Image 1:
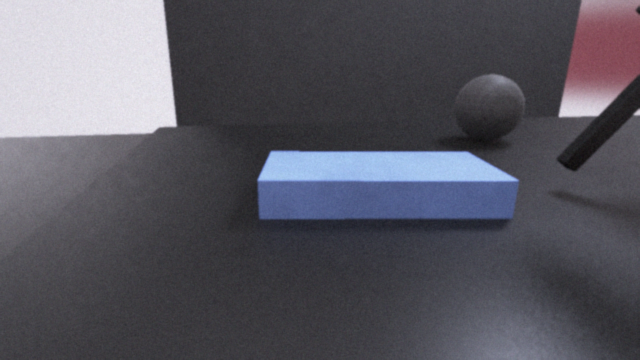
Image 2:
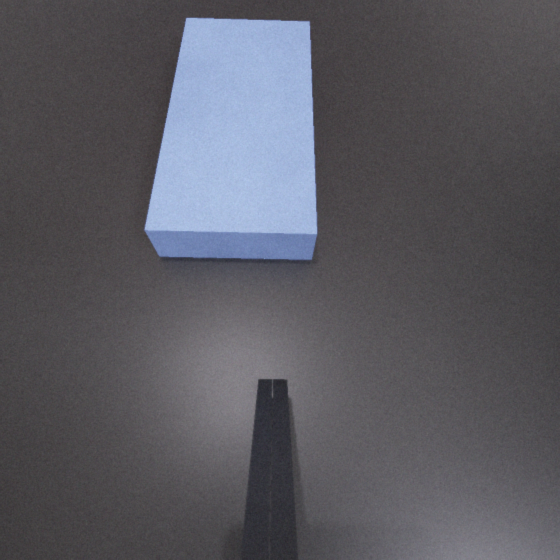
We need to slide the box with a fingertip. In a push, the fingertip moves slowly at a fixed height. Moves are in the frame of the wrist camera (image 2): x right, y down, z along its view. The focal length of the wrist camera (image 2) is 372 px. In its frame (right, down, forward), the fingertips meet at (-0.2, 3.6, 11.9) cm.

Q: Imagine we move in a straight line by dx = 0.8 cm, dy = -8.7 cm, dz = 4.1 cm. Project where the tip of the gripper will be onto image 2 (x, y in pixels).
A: (292, 162)

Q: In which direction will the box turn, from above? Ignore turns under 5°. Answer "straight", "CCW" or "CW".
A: CCW

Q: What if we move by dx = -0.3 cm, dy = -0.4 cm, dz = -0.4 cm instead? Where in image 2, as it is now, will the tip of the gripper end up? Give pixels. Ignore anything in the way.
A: (263, 384)
